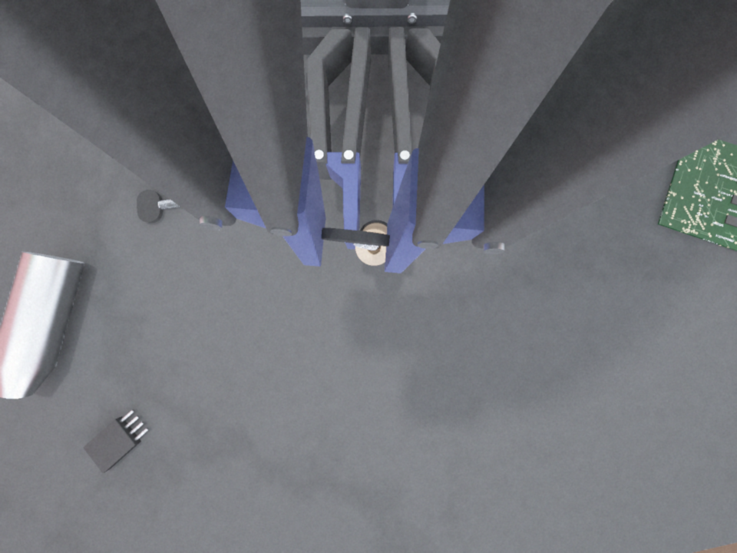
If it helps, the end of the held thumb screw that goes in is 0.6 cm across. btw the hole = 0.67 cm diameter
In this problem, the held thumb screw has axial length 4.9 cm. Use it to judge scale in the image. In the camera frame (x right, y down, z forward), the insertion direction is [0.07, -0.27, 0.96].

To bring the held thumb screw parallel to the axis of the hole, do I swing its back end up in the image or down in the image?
down
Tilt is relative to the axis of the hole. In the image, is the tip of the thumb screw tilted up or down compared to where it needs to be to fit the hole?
down
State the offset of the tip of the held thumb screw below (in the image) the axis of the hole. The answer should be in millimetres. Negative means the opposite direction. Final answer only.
-4.1
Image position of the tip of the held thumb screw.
[373, 243]
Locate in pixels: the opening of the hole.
[373, 247]
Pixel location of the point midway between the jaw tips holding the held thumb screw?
[354, 244]
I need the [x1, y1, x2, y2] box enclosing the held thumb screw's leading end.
[366, 237, 379, 250]
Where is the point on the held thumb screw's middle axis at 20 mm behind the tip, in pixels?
[366, 241]
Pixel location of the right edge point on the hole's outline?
[380, 247]
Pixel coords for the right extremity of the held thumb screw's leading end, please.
[379, 243]
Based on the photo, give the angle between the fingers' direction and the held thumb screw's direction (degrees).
19
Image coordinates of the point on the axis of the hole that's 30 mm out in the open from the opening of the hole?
[369, 261]
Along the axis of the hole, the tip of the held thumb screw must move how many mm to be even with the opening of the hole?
Unclear when looking along the axis: roughly 0 to 16 mm. A side view would settle it.
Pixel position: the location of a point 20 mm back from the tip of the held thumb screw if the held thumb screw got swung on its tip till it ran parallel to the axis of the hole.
[370, 252]
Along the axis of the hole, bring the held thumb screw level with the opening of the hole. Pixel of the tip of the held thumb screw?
[374, 239]
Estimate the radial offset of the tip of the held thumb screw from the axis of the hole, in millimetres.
4.1
